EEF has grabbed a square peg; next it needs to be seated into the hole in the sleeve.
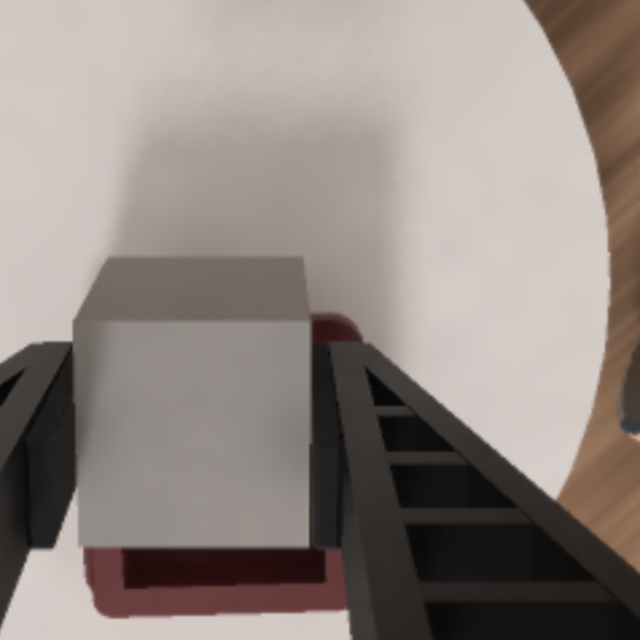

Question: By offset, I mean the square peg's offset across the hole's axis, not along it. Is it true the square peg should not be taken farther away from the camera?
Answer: No
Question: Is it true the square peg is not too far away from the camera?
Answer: Yes
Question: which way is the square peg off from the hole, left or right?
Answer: left
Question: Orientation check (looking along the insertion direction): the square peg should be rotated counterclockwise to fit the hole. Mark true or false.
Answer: True
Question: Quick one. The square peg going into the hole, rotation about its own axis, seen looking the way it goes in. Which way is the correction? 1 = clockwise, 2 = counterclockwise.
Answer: 2
